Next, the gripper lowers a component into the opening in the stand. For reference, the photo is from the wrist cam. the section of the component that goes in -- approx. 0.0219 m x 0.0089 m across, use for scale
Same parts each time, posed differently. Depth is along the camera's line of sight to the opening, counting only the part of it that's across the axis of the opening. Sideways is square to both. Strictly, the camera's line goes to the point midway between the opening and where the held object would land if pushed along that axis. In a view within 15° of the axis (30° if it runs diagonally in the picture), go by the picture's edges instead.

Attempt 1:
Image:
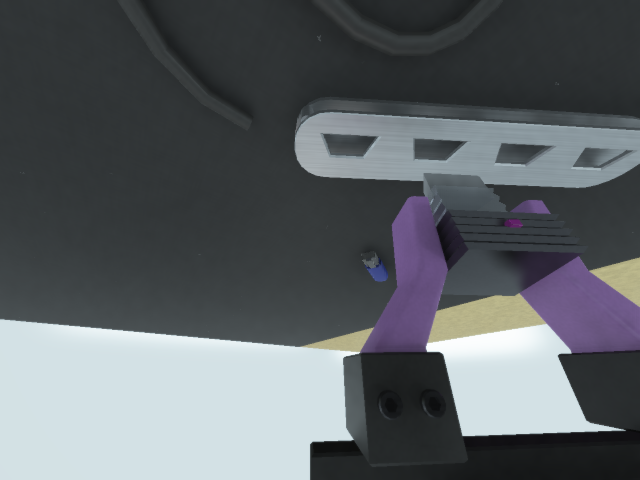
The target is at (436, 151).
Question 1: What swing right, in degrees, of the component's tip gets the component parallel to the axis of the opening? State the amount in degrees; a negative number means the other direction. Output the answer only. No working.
3
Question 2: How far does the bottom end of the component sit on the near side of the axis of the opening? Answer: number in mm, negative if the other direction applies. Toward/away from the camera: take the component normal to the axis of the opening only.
4.7
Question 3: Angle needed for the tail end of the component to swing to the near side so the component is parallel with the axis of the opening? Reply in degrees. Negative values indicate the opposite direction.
-5
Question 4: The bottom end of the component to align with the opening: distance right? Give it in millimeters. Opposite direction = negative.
1.5
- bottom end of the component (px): (445, 183)
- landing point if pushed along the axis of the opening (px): (429, 146)
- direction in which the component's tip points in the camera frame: [-0.01, -0.78, 0.63]
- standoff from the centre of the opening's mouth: 23.4 mm

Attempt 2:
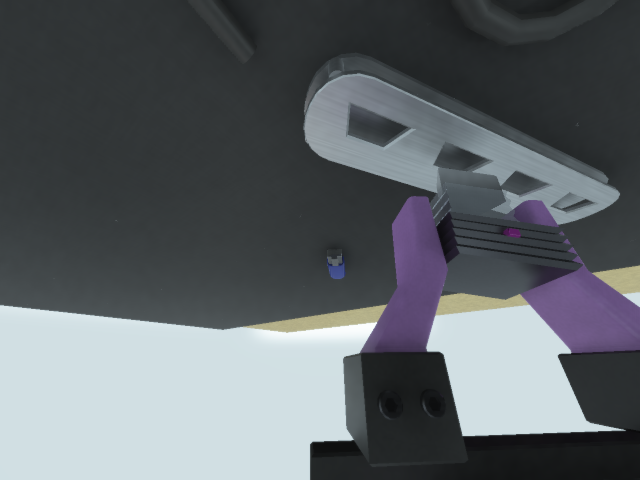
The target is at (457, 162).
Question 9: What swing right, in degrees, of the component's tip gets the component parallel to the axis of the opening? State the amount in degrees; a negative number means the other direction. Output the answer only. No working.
-4
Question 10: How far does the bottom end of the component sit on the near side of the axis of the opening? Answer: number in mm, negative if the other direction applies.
2.4
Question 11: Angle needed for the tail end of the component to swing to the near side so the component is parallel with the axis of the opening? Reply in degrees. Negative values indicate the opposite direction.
-8
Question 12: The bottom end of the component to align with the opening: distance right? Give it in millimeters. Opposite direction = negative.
1.5
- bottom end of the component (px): (460, 179)
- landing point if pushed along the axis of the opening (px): (452, 160)
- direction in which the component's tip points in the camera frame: [0.13, -0.84, 0.53]
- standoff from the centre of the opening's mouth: 10.1 mm

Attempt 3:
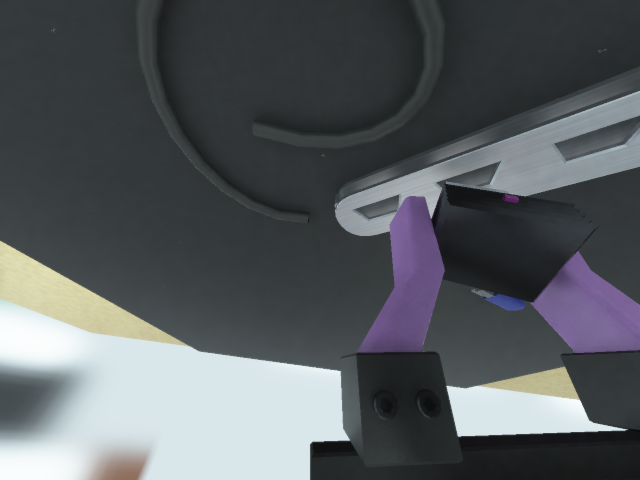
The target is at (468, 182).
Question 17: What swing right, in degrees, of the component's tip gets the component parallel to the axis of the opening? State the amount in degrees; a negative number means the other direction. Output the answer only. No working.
0
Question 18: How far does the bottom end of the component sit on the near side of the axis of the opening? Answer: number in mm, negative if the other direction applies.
2.2
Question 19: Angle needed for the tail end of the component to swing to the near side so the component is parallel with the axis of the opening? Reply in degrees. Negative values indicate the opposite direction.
-22
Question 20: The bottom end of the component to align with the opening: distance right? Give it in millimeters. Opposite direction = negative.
1.0
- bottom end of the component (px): (470, 195)
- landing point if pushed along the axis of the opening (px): (464, 180)
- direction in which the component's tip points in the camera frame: [0.34, -0.53, 0.78]
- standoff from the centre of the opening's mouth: 10.0 mm

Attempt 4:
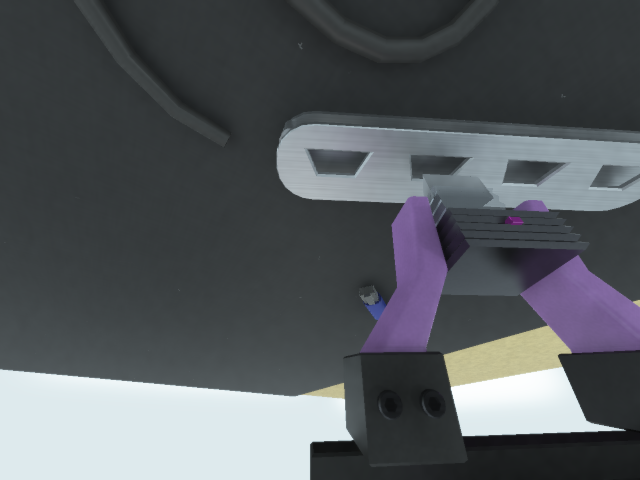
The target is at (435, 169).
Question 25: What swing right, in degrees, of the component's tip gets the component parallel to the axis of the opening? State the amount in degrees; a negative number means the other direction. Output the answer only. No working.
-1
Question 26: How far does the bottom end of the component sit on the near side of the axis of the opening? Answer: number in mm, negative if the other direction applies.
-3.0
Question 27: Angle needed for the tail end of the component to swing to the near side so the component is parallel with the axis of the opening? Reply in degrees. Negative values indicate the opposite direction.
1
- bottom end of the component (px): (444, 184)
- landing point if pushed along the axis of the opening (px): (438, 174)
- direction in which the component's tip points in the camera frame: [-0.01, -0.75, 0.66]
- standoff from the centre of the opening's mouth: 7.1 mm

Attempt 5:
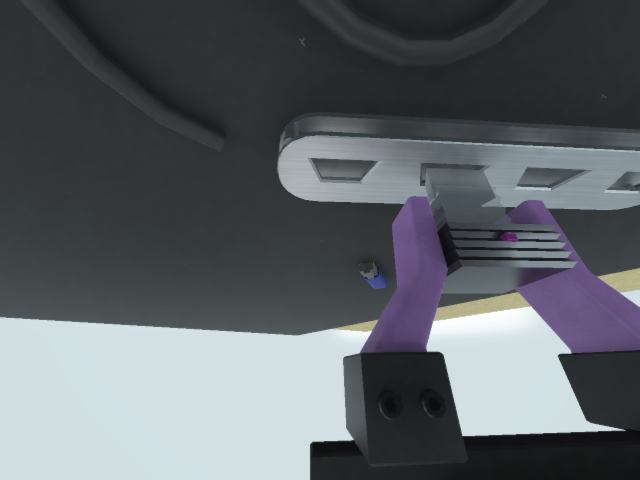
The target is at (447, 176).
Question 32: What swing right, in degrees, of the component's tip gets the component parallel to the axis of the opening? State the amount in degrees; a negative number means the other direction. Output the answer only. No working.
0
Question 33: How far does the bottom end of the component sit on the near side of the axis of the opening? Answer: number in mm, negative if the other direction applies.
0.0
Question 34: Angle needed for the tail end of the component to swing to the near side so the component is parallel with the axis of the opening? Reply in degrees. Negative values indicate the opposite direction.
0
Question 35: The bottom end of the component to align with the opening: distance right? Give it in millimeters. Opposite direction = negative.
0.0
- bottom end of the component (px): (447, 177)
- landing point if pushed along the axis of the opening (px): (447, 176)
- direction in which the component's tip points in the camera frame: [-0.01, -0.88, 0.48]
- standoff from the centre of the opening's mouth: 0.5 mm

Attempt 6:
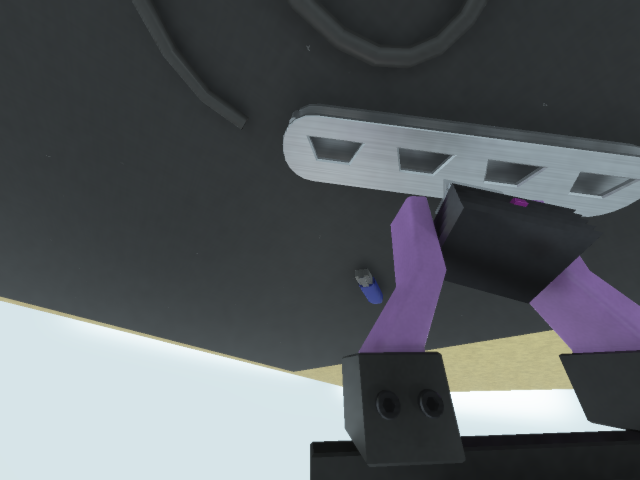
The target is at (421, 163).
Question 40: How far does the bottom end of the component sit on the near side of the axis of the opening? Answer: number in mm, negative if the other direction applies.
-9.3
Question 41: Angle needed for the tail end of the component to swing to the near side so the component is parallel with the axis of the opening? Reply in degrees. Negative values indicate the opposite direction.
-17
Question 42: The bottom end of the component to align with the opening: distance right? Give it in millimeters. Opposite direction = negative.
-12.0
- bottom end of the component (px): (465, 194)
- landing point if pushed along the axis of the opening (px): (454, 167)
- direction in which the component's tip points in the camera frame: [0.27, -0.56, 0.78]
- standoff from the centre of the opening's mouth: 19.3 mm

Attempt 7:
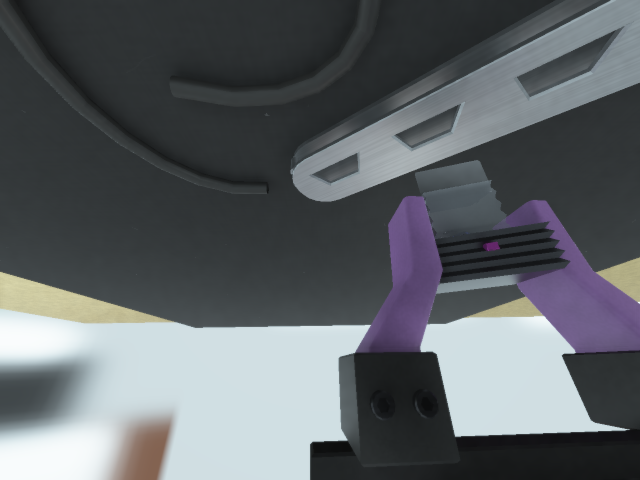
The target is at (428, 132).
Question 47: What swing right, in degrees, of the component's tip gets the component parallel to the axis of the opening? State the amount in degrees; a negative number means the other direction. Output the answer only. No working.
0
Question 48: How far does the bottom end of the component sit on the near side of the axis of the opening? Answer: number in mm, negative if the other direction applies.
-5.3
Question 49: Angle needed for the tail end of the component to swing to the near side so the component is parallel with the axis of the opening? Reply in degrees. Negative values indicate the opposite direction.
8
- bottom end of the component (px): (442, 173)
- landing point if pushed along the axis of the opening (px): (431, 141)
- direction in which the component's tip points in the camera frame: [-0.09, -0.92, 0.38]
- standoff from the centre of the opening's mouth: 17.8 mm

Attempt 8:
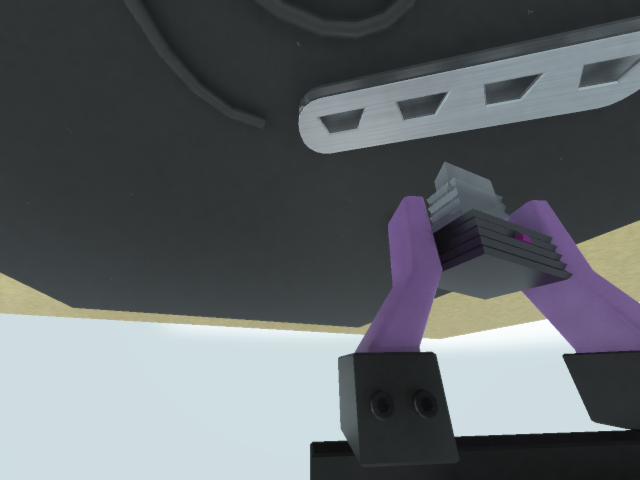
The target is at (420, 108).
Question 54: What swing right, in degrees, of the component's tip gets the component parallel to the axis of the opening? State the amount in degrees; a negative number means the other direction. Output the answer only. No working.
-5
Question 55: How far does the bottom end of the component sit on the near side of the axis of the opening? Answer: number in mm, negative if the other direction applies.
1.0
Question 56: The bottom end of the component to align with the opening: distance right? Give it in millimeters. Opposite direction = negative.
-2.9
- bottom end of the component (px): (457, 178)
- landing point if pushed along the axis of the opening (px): (426, 103)
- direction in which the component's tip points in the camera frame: [0.10, -0.86, 0.50]
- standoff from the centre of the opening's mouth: 52.0 mm
